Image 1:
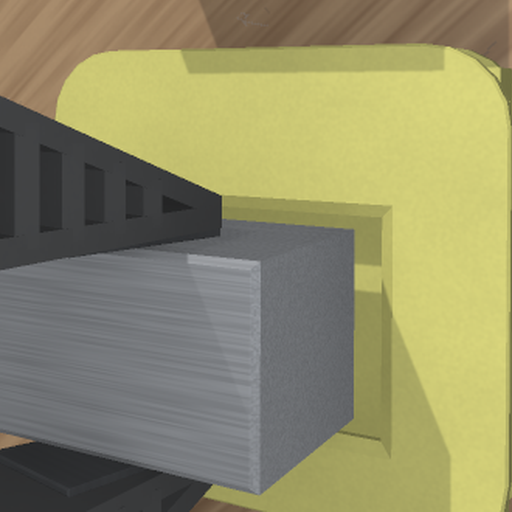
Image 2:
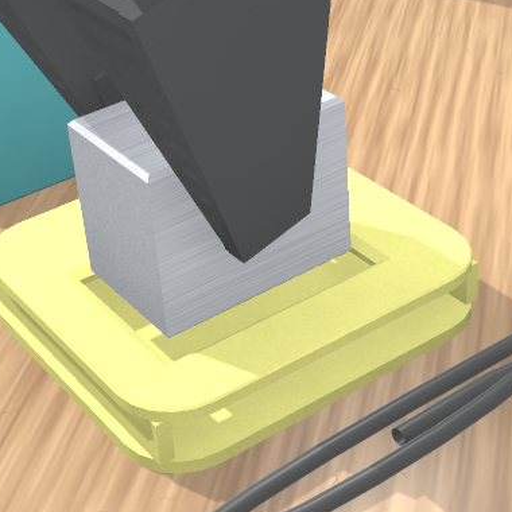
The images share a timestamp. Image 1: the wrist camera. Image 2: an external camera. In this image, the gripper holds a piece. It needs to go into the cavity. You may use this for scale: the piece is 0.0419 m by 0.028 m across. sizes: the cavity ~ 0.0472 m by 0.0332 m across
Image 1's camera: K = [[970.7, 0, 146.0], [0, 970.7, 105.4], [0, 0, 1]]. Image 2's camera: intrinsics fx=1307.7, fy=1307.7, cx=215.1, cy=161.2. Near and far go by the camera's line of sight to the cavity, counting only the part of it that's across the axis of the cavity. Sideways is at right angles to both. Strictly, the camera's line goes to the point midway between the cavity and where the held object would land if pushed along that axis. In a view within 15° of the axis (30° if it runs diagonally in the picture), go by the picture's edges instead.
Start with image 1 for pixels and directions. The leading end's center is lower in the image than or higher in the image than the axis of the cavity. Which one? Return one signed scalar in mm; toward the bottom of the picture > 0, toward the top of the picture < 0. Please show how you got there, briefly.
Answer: Leading end at (229, 306), cavity at (233, 312)
Gap along the axis ≈ 0.3 mm
Pushed straight in, it lands at (230, 305)
Its miss has a component of 7.3 px toward the top of the picture
Scale that way ≈ 6.43 px/mm
Offset = 7.3 / 6.43 = 1.1 mm
Answer: -1.1

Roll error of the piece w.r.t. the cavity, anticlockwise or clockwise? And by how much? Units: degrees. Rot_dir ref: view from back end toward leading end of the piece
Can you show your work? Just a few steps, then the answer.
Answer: Across its leading end, its midline runs from (229, 387) to (230, 224)
Matched to the cavity, that would run from (229, 387) to (230, 224)
So it's rolled about 0°
Answer: 0°
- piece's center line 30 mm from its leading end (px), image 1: (127, 347)
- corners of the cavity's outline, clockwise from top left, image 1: (110, 199), (379, 218), (377, 444), (110, 391)
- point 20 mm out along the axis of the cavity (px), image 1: (171, 339)
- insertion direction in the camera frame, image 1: [0.52, -0.01, 0.85]
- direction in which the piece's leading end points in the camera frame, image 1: [0.53, -0.01, 0.85]
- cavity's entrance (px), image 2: (226, 266)
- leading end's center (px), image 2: (221, 263)
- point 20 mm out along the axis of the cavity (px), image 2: (218, 177)
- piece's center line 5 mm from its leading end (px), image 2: (218, 242)
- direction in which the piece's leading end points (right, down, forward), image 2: [0.09, 0.86, 0.50]
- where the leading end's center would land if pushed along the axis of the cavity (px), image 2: (221, 265)
